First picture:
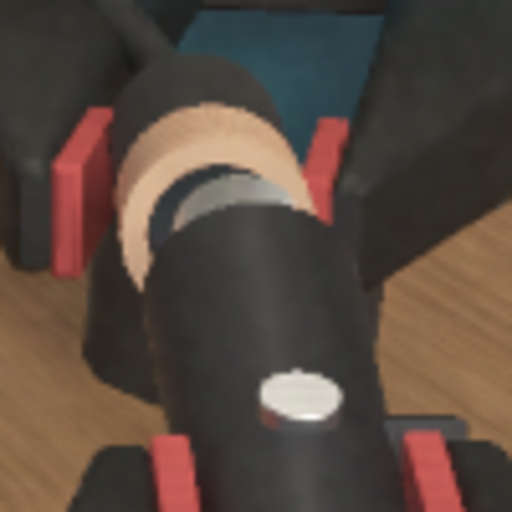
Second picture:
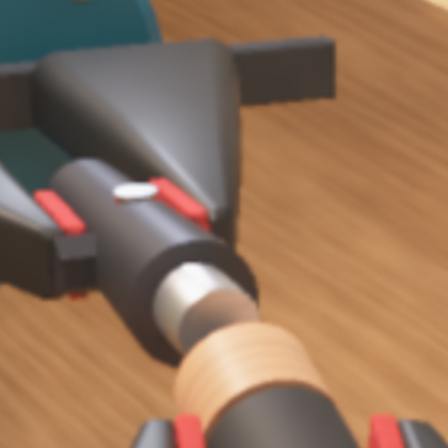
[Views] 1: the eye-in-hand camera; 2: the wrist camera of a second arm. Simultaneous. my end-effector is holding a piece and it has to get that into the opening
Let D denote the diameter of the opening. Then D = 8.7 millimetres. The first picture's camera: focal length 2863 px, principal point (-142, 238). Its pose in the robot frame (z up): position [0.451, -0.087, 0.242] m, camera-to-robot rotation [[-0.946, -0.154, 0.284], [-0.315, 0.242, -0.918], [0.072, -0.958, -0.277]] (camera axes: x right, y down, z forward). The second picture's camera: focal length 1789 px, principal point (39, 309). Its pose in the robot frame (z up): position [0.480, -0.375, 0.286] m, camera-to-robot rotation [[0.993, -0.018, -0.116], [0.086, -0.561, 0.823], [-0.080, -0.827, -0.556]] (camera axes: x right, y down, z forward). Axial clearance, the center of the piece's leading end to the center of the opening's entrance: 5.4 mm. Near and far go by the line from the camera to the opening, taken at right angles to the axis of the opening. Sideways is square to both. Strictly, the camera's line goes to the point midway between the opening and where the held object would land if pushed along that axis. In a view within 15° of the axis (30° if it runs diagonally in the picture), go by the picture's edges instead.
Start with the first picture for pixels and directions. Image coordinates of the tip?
(236, 228)
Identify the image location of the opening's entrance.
(218, 233)
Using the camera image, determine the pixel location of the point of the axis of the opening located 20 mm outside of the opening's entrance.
(247, 339)
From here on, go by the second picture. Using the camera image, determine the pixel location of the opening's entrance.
(242, 382)
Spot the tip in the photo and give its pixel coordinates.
(219, 329)
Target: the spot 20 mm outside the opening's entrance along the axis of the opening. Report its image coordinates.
(182, 263)
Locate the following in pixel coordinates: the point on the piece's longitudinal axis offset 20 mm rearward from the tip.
(155, 268)
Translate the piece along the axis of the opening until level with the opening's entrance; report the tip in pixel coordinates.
(237, 364)
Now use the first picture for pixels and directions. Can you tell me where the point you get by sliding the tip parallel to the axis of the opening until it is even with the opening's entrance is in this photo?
(229, 202)
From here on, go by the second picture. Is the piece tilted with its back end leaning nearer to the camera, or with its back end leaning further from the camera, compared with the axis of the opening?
further
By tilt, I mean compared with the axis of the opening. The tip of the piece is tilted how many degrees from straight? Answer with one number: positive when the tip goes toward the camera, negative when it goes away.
+12.5°
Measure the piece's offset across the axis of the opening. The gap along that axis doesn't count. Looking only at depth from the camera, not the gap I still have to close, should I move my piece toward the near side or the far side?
Toward the far side.
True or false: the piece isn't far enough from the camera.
True
